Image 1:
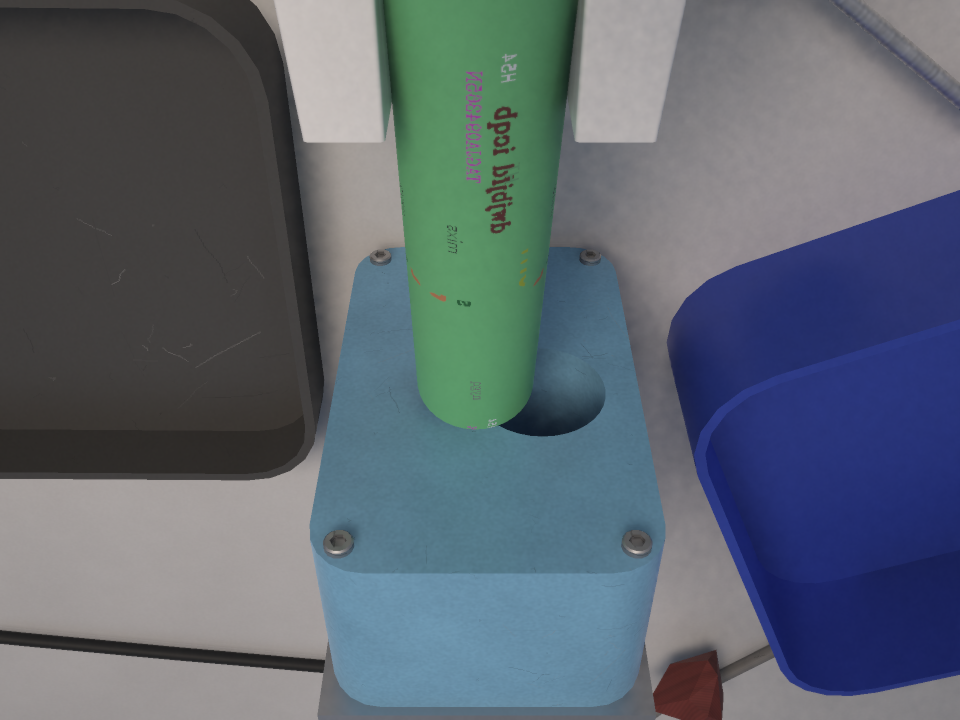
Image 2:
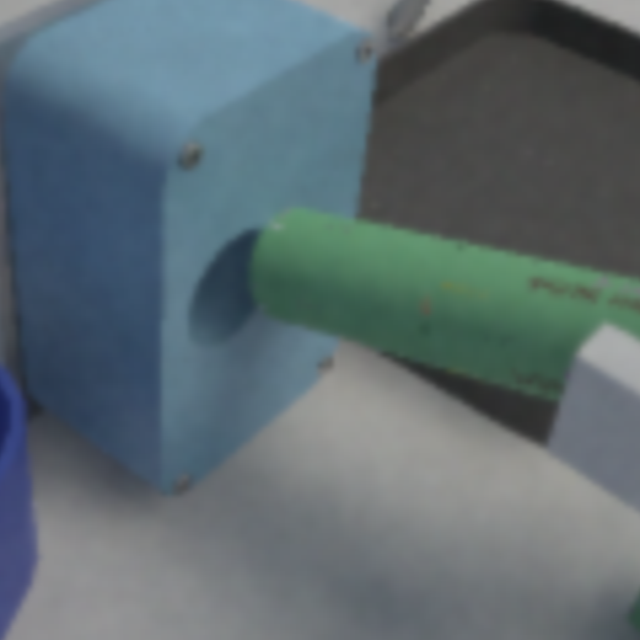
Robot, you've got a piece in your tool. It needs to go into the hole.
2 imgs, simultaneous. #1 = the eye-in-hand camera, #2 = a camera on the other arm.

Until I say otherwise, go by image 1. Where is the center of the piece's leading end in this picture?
(475, 377)
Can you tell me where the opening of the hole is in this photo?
(539, 389)
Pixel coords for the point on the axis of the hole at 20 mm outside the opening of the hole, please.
(543, 308)
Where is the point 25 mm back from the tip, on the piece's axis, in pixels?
(476, 302)
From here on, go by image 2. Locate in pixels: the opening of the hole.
(233, 288)
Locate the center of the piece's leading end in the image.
(289, 264)
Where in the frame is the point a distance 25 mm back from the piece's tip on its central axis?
(392, 290)
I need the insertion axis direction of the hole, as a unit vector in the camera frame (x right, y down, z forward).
[-0.76, -0.42, 0.49]
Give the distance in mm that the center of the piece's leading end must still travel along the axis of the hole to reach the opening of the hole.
3.6 mm
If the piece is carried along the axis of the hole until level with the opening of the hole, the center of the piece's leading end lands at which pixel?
(275, 256)
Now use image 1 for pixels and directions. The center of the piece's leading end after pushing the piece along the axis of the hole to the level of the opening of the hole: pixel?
(475, 391)
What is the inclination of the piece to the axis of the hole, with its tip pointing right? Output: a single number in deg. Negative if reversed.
-1
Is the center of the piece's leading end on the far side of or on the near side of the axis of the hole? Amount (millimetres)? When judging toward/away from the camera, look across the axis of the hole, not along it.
1.1 mm to the near side
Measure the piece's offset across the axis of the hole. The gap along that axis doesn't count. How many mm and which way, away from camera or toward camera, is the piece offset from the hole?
1.1 mm toward the camera.
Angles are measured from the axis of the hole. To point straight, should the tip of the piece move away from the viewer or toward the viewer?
toward
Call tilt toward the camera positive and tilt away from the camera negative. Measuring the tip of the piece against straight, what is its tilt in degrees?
-18°
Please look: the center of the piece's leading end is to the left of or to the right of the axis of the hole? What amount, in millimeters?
12.5 mm left
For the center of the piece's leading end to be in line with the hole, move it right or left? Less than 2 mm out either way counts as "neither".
right
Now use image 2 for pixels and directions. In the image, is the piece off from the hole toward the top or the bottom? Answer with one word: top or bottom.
top
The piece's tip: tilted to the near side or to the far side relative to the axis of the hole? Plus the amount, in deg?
14° to the far side
